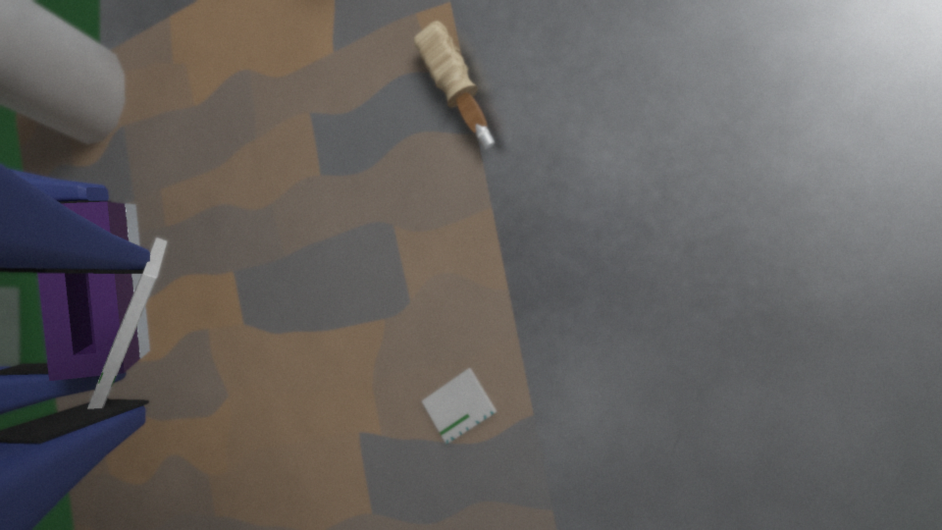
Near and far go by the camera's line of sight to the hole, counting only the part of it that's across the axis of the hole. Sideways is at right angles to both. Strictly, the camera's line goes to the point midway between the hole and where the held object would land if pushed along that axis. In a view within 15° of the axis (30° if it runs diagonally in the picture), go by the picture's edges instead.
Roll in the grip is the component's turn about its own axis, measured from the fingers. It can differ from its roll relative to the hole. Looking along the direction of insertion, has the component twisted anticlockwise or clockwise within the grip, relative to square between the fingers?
clockwise
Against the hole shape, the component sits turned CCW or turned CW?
CW
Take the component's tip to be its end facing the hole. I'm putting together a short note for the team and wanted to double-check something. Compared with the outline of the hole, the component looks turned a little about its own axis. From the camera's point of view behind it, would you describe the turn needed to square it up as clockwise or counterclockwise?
Counterclockwise
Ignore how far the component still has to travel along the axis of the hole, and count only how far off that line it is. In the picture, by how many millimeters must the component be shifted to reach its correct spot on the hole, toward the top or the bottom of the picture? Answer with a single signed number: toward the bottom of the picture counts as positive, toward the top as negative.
-4.7 mm
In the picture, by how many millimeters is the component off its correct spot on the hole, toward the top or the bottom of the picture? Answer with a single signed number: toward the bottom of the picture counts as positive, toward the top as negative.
+4.7 mm
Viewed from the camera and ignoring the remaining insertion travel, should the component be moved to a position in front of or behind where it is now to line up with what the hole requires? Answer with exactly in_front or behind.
behind
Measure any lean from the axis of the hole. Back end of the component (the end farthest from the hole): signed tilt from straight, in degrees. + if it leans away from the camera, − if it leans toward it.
-3.7°
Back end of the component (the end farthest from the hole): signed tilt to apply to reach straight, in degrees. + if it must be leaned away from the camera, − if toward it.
3.7°
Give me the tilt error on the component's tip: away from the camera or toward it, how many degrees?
Away from the camera, 3.7°
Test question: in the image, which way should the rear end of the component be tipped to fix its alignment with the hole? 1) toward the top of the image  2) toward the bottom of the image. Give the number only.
1
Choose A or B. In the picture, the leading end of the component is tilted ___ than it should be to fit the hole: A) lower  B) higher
B
